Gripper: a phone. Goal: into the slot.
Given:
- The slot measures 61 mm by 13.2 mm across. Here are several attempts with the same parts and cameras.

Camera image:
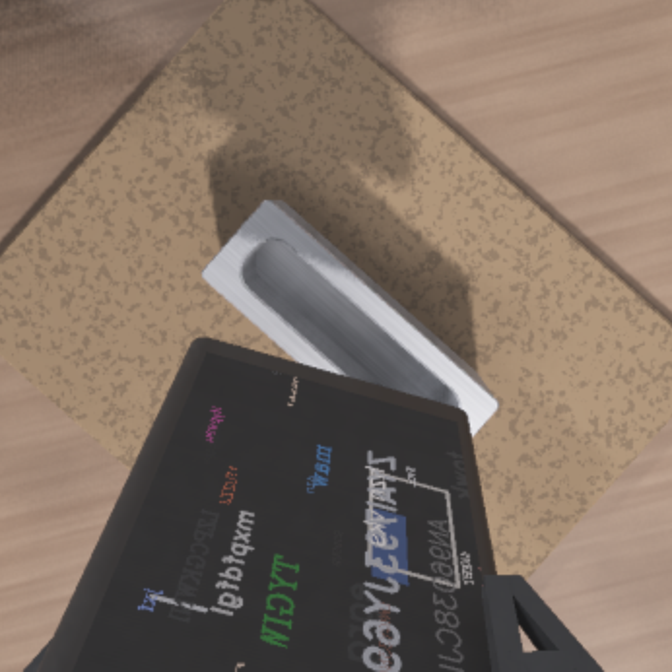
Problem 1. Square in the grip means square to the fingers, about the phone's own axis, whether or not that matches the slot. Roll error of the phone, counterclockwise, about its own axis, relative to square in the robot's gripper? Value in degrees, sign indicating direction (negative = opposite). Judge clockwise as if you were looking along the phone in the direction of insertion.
-18
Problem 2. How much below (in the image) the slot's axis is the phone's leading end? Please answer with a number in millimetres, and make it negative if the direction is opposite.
4.3
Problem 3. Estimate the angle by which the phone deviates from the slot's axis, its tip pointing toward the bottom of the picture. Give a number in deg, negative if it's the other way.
-19
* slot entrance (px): (350, 339)
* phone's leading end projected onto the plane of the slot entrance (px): (333, 358)

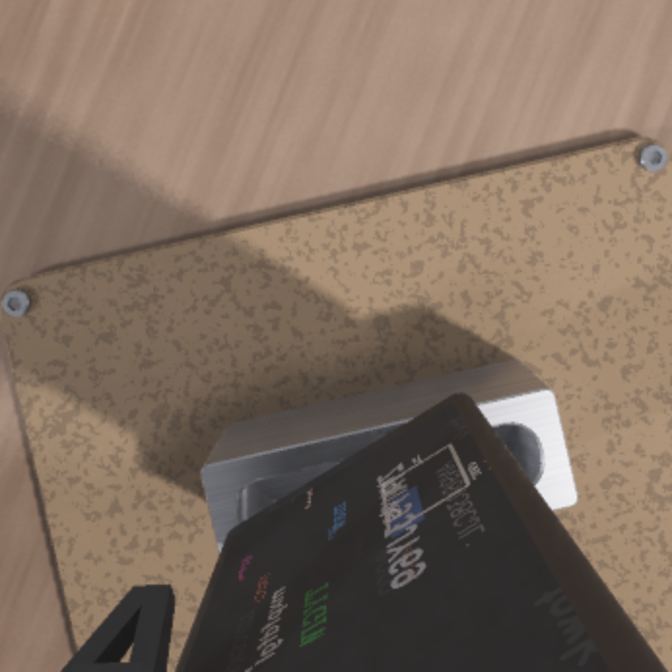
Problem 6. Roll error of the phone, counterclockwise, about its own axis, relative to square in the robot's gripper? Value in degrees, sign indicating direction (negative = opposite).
29
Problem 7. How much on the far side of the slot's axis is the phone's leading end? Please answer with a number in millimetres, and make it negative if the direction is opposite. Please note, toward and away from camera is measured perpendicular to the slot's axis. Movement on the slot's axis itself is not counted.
-3.0
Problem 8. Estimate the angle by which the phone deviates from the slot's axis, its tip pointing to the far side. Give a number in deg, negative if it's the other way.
1
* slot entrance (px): (389, 486)
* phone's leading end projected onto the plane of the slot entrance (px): (353, 473)

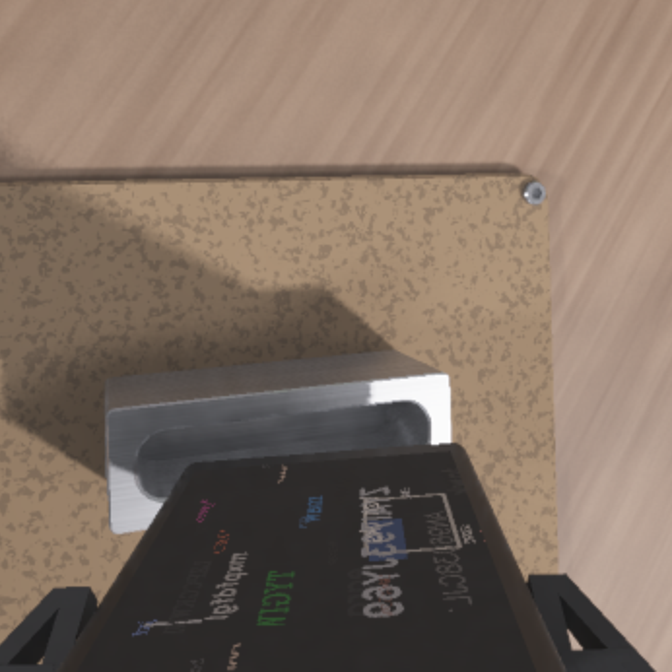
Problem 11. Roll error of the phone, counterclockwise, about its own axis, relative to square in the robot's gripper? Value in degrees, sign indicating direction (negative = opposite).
3
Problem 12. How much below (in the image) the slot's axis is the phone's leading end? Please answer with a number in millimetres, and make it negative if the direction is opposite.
2.3
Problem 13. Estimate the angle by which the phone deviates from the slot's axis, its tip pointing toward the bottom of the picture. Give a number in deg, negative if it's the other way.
-1
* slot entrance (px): (292, 448)
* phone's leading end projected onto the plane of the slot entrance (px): (312, 457)

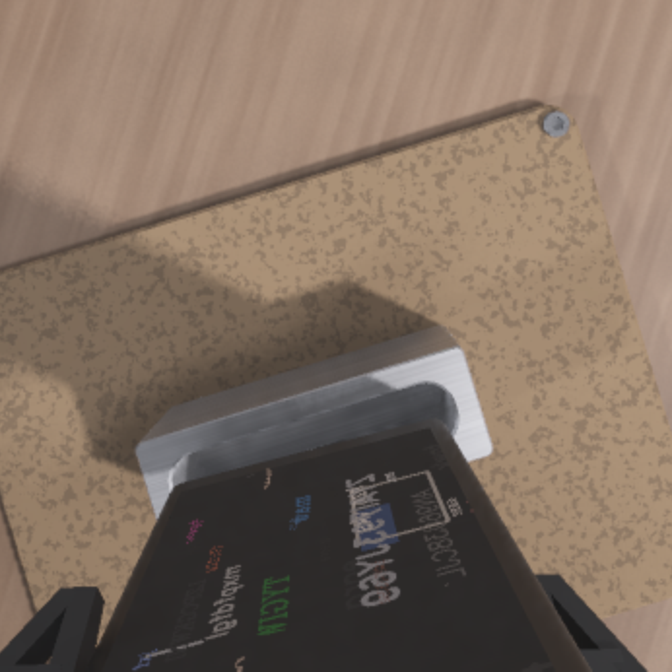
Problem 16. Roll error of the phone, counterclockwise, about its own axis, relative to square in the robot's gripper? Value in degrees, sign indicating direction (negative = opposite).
12
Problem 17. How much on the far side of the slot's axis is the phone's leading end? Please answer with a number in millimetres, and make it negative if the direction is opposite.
0.2
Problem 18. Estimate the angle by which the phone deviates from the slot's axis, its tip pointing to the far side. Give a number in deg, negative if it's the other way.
0
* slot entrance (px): (313, 450)
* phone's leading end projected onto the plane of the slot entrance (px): (314, 451)

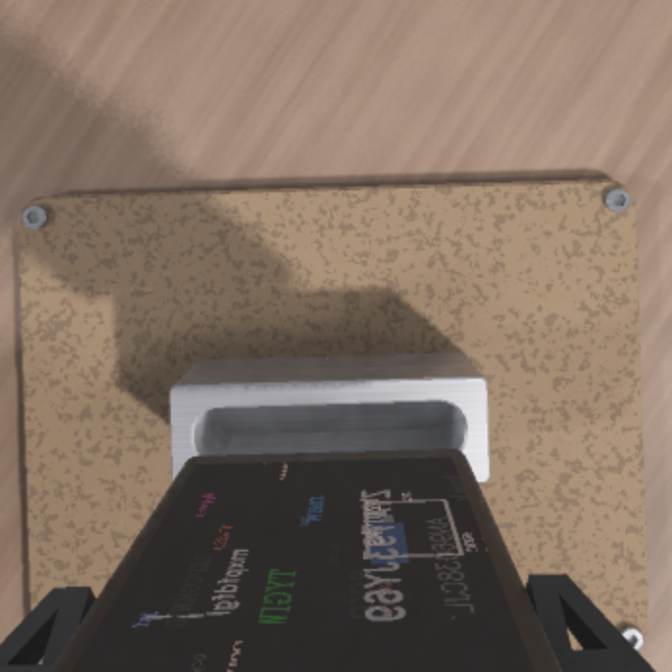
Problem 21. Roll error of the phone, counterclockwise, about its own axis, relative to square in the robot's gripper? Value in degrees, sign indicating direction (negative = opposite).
0
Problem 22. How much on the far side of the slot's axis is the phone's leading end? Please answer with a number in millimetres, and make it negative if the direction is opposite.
0.0
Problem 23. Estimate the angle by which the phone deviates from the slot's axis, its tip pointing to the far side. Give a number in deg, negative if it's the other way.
0
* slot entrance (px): (329, 434)
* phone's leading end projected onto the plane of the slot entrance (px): (329, 434)

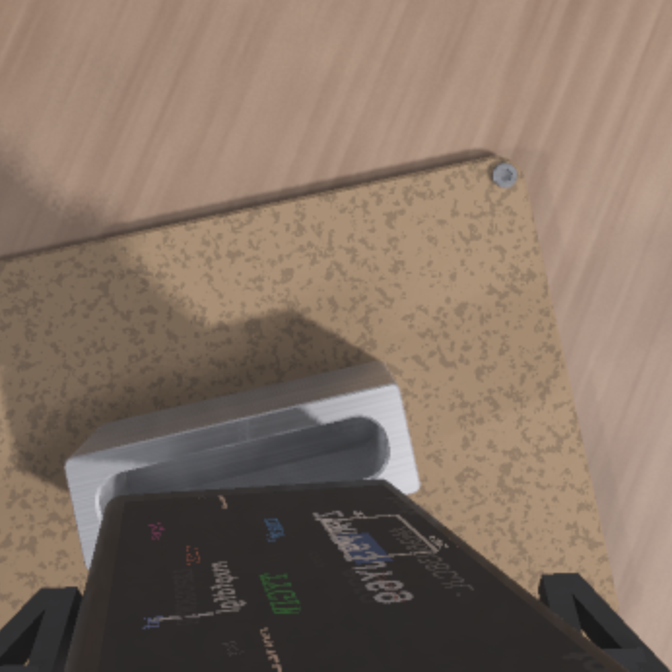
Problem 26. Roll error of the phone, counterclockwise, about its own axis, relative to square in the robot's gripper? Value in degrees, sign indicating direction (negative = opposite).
-2
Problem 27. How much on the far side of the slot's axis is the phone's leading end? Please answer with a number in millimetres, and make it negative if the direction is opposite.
0.5
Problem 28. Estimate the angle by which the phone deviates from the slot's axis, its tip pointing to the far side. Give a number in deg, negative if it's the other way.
7
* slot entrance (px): (244, 476)
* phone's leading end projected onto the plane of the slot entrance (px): (259, 481)

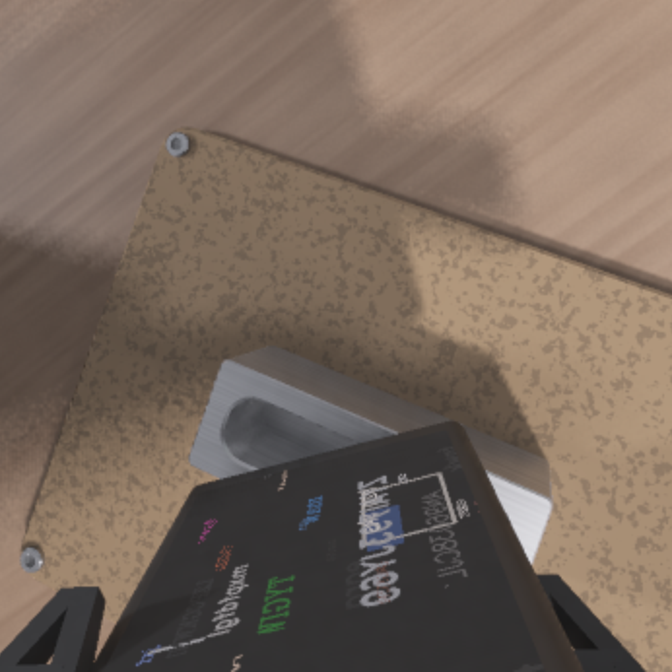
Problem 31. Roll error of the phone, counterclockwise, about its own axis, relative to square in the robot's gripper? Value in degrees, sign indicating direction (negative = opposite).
13
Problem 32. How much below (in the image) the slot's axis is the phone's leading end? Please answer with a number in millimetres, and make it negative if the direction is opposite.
-3.2
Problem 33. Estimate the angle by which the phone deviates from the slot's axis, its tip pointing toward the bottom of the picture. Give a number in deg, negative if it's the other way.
-4
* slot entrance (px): (359, 481)
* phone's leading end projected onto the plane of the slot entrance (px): (336, 463)

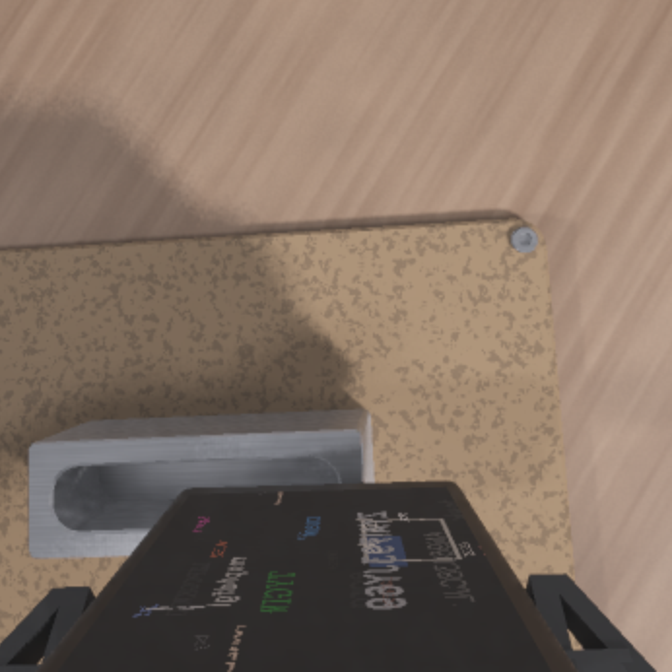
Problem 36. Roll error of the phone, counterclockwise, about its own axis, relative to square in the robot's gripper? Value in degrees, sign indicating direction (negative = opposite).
0
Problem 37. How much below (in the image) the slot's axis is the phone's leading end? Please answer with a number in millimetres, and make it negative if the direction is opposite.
-1.2
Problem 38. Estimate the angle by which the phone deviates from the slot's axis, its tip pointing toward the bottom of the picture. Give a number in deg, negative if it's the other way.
0
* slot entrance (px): (193, 495)
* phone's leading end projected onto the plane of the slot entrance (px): (325, 492)
